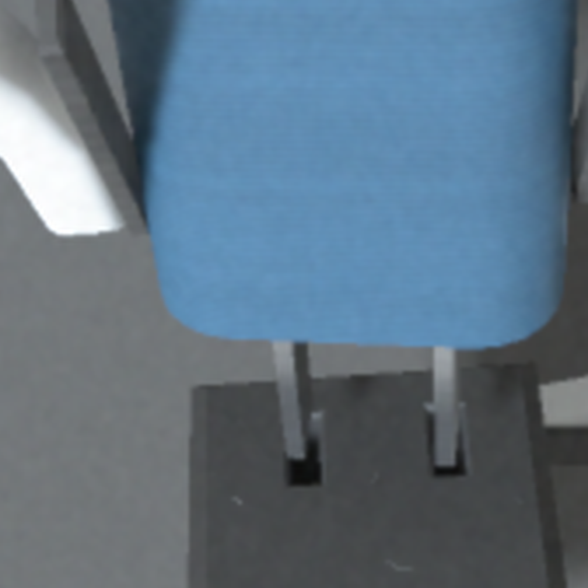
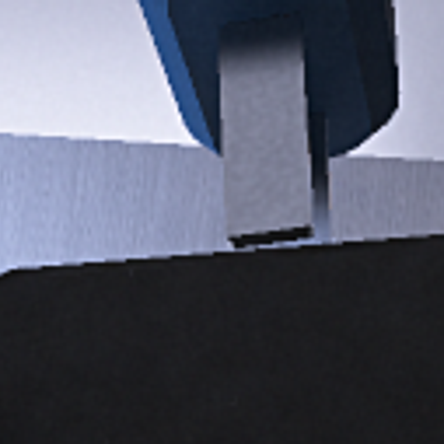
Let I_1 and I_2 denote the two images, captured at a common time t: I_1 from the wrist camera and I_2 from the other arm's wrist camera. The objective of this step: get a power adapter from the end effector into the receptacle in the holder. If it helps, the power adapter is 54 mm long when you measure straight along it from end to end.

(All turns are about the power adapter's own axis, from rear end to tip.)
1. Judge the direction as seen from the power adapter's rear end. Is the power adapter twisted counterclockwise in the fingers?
no
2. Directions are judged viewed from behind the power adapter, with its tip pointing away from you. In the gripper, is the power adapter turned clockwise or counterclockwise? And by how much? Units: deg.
clockwise, 9°
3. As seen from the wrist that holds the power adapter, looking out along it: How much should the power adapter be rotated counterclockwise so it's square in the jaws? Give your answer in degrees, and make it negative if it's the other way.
9
